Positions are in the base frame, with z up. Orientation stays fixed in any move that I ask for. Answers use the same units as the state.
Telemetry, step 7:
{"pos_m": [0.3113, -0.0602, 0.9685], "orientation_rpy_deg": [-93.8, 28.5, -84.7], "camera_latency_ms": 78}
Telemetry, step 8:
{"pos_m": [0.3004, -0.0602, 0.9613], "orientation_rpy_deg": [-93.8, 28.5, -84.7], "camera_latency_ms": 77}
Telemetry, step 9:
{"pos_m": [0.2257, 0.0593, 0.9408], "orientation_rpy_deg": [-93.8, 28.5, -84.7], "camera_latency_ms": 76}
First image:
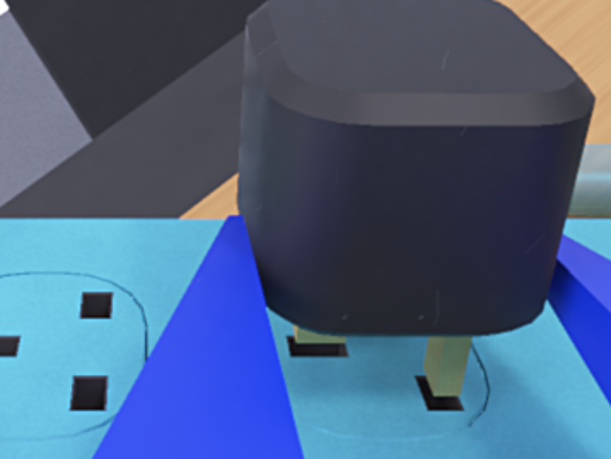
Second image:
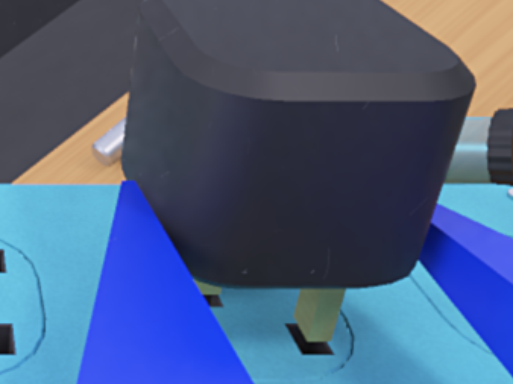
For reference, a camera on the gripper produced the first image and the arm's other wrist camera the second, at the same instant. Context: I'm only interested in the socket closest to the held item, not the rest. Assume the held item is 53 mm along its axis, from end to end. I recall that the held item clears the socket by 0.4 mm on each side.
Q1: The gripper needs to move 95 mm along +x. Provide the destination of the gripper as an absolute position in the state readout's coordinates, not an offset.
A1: [0.3207, 0.0593, 0.9408]
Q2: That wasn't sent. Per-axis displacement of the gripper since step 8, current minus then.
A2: [-0.0747, 0.1195, -0.0205]
